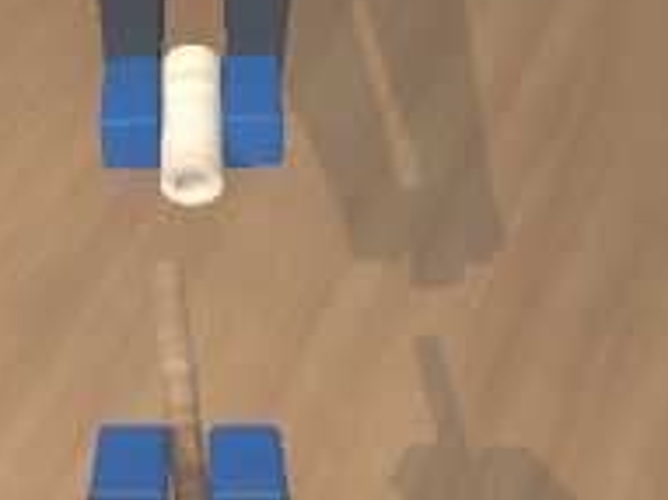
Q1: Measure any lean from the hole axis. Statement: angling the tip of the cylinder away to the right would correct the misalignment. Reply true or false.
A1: true
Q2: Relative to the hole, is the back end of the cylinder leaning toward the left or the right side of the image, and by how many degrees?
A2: Toward the right side, 5 degrees
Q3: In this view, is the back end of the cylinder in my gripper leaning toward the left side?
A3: No
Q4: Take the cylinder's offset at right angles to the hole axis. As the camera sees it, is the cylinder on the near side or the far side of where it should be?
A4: the far side
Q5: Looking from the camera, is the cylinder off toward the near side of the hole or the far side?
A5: Far side
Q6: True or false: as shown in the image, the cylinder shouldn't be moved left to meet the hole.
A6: True
